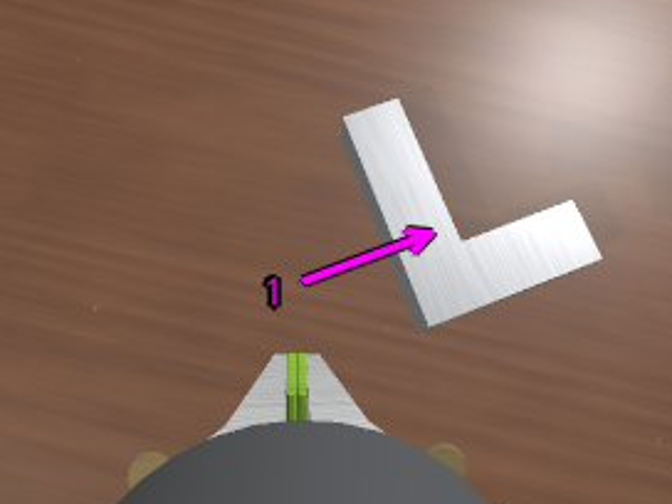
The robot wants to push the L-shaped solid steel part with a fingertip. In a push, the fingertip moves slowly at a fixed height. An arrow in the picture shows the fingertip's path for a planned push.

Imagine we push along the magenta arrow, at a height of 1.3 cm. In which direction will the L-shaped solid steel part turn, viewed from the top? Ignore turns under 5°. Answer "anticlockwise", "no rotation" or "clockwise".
no rotation
